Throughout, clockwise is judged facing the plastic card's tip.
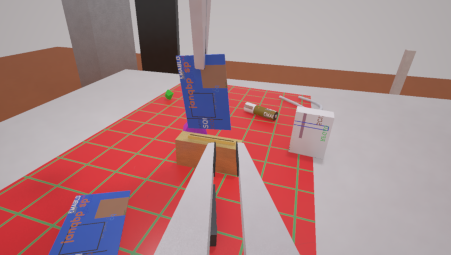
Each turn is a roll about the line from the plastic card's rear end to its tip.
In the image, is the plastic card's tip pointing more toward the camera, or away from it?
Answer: away
